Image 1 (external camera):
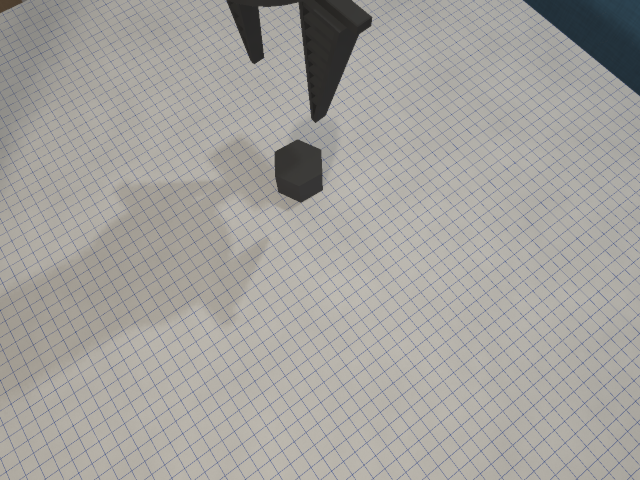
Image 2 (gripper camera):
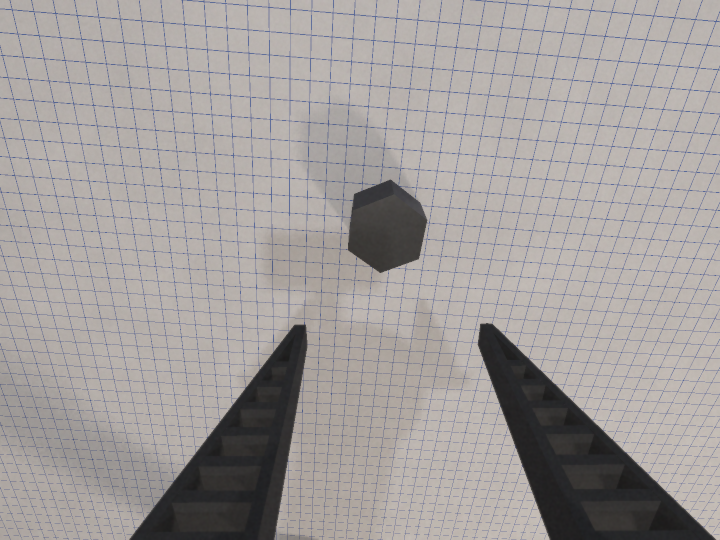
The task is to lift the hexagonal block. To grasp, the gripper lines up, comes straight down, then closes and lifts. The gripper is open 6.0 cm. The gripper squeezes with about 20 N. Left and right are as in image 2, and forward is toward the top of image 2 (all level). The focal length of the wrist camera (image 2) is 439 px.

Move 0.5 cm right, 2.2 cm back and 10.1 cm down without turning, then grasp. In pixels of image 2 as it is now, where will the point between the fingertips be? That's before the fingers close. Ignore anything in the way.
(388, 267)

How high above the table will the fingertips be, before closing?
2.1 cm

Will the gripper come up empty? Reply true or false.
true

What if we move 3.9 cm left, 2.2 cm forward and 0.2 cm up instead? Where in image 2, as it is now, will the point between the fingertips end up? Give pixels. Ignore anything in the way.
(274, 280)

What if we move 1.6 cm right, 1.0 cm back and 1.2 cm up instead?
(442, 381)
